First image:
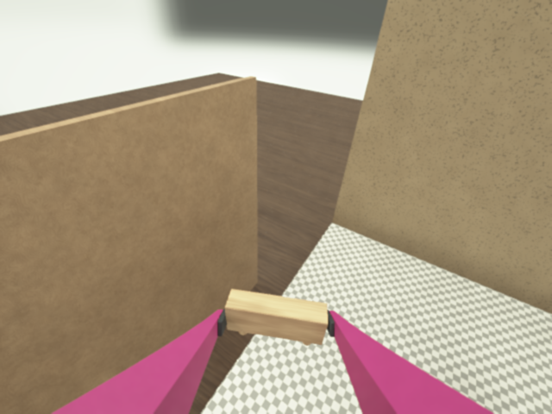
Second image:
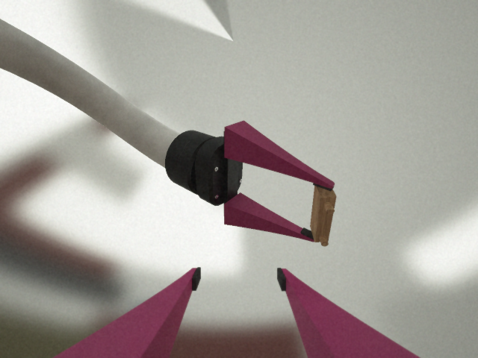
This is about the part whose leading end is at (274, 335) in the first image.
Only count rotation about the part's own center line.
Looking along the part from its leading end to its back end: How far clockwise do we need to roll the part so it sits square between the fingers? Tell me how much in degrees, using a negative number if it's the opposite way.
+8

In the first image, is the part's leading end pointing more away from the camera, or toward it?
Away

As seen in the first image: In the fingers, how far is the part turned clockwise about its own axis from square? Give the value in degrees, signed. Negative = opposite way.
+8
